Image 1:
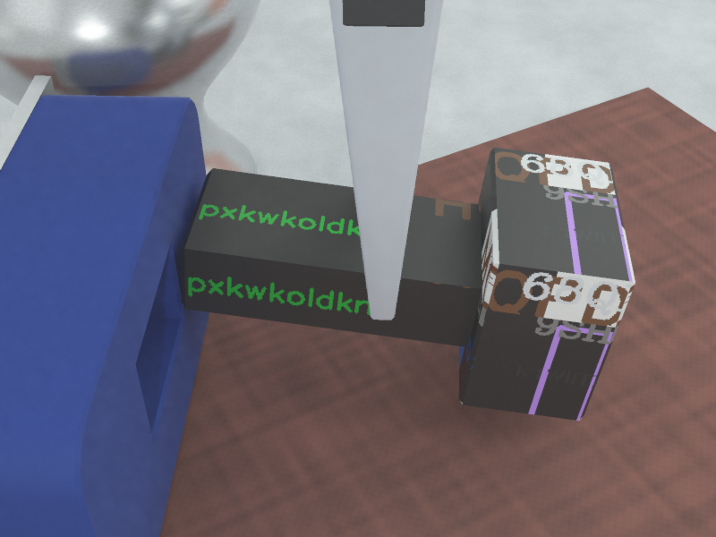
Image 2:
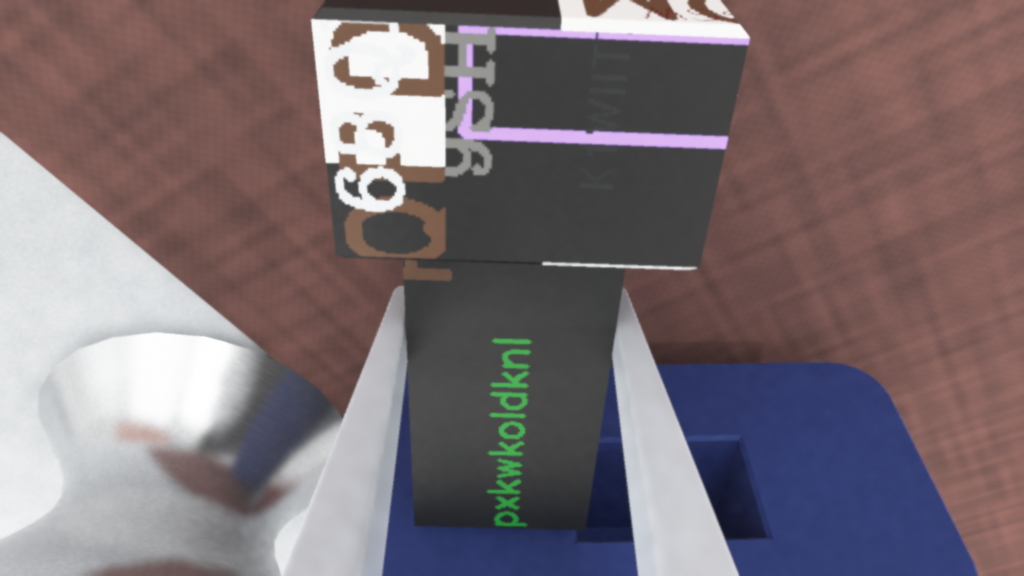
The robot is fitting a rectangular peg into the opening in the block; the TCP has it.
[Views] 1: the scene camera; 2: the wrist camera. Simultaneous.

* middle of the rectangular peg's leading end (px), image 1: (194, 236)
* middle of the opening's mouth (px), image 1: (162, 339)
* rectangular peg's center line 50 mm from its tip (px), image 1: (396, 263)
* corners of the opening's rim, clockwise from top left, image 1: (171, 245), (184, 318), (154, 438), (137, 364)
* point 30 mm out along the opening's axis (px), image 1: (297, 342)
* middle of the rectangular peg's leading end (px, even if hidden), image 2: (500, 493)
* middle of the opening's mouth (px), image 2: (662, 485)
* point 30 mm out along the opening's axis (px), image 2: (684, 388)
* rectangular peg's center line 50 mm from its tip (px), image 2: (511, 289)
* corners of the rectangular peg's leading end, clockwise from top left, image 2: (428, 459), (572, 463), (577, 529), (421, 525)
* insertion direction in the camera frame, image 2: [0.00, 0.75, 0.66]
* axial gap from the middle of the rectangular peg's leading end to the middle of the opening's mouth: 1.7 mm
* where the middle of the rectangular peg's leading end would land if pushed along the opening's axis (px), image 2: (500, 497)
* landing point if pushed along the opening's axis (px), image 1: (187, 235)
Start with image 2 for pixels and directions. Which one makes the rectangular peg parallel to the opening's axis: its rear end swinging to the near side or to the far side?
near side
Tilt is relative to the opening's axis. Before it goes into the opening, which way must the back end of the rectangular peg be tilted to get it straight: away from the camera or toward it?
The back end must be tilted 7° toward the camera.
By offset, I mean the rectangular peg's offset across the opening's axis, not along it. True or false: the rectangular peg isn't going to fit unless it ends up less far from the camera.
False
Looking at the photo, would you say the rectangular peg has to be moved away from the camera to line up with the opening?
Yes
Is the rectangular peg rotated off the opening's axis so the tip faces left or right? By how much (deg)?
left, 1°
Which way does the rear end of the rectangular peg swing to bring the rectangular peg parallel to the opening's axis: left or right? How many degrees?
left, 1°
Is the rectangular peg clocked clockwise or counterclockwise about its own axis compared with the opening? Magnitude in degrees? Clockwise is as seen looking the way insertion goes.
clockwise, 1°
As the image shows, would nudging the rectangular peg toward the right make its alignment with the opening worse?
No
